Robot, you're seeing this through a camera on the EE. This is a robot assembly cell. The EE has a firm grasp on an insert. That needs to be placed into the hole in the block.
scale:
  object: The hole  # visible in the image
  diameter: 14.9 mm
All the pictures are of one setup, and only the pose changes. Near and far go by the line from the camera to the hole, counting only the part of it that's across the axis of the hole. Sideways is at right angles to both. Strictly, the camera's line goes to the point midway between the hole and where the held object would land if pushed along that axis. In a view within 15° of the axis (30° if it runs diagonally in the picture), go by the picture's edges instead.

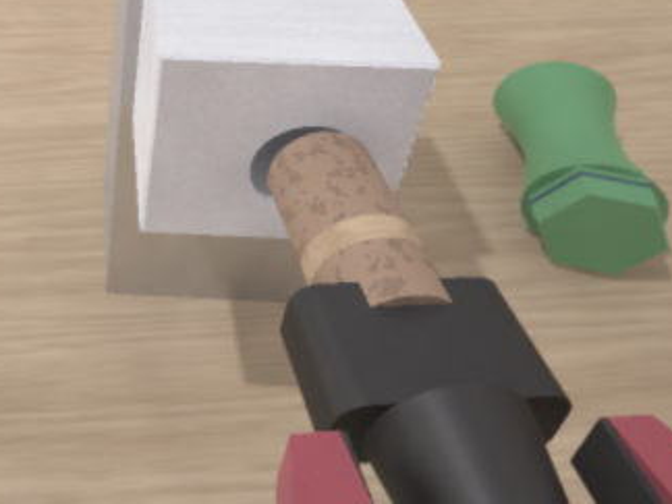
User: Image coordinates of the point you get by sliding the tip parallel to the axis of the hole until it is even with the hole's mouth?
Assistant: (313, 157)
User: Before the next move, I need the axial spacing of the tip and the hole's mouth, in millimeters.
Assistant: 2

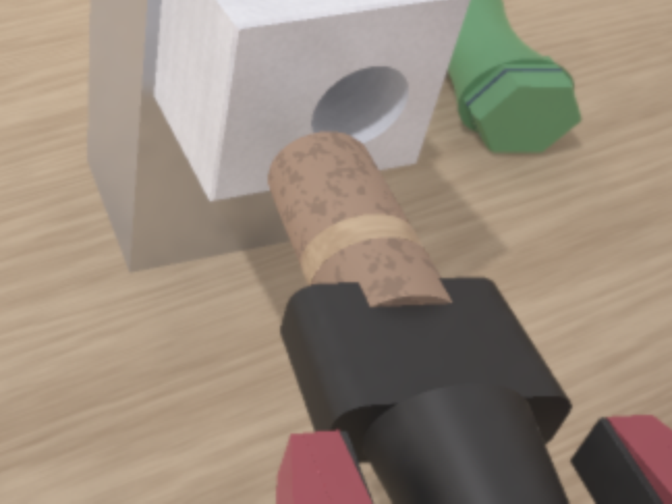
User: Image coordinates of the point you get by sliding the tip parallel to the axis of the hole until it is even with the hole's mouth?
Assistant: (283, 120)
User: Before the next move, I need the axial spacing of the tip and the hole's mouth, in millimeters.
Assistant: 9

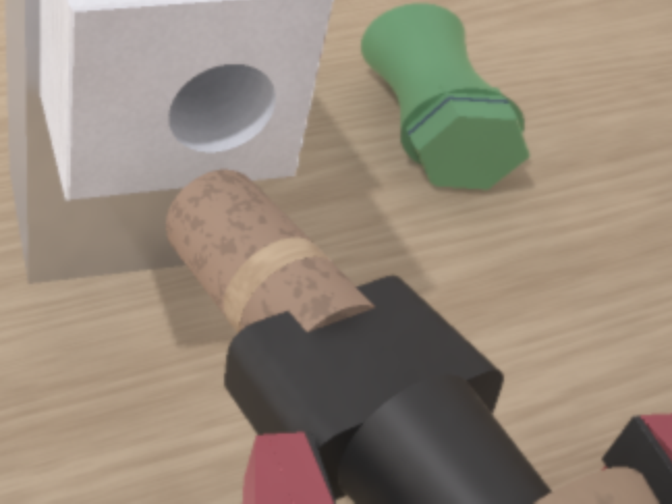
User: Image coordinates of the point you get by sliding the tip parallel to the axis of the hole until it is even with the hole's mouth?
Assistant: (188, 163)
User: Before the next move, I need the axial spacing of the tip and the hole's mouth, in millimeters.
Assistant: 9

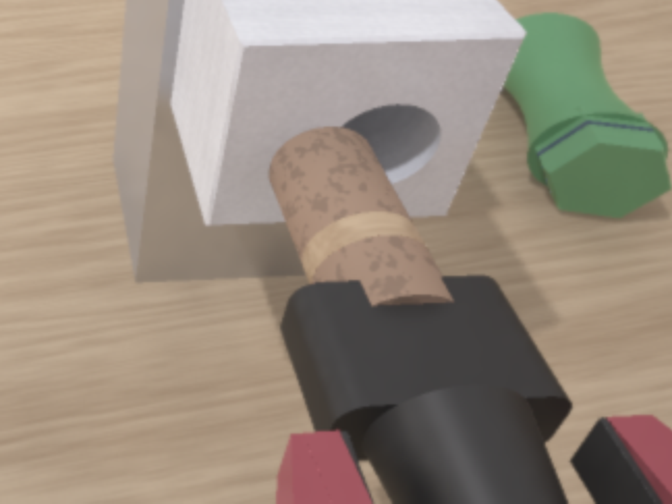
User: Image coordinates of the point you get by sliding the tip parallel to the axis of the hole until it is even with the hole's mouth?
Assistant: (317, 161)
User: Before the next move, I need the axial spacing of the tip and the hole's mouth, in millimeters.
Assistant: 0

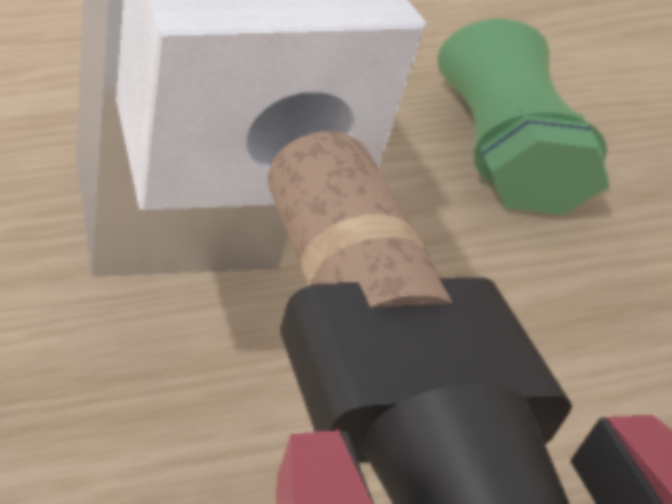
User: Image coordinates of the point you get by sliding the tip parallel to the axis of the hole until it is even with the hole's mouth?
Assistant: (300, 134)
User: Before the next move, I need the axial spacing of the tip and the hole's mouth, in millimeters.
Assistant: 6

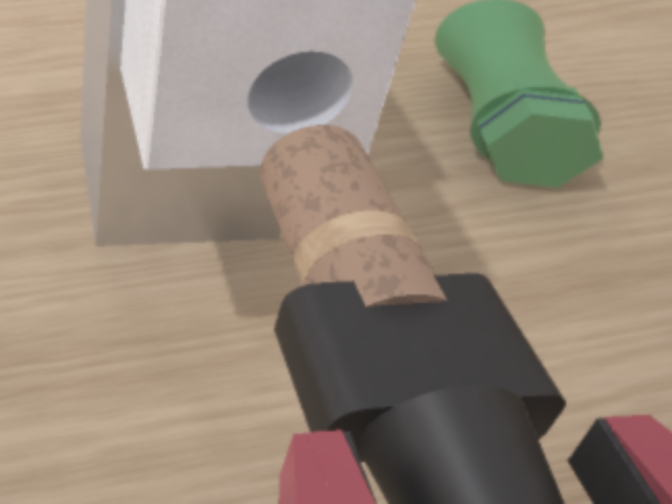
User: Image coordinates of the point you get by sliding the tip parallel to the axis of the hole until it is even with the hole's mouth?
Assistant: (280, 100)
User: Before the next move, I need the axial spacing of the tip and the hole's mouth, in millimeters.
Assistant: 12

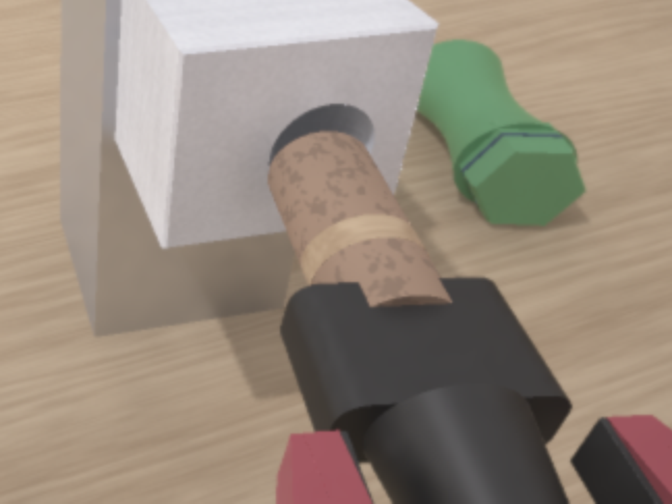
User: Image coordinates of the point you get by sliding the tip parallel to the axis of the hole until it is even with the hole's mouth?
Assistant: (307, 155)
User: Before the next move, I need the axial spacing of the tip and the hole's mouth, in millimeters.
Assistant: 3

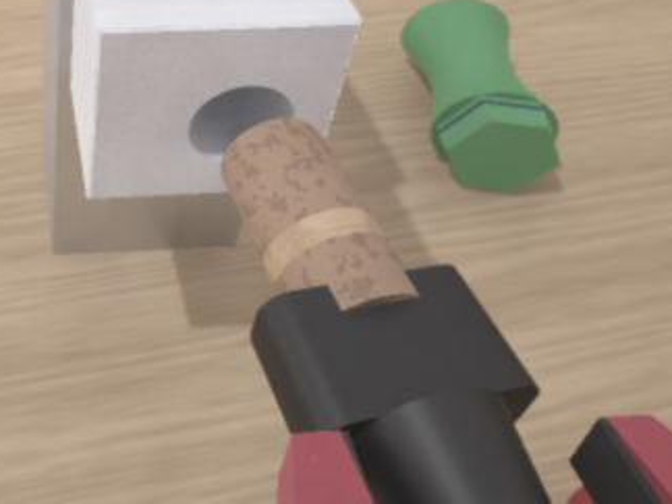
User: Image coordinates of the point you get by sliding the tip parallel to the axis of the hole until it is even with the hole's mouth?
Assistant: (248, 103)
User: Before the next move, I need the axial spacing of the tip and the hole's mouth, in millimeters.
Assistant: 9
